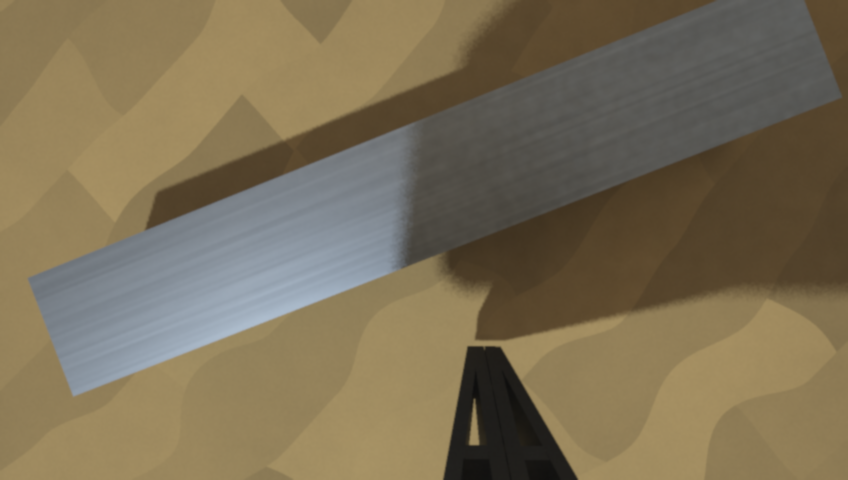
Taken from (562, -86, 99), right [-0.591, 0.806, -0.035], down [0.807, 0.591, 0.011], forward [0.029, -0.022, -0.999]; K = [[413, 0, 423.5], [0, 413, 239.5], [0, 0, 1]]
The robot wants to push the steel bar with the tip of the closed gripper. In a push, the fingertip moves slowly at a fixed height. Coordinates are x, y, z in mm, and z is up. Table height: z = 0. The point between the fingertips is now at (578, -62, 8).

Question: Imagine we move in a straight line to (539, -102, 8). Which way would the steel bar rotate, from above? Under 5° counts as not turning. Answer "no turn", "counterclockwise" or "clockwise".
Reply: counterclockwise

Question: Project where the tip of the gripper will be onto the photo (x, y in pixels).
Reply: (441, 107)

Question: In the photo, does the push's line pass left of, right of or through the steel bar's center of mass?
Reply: Right of it
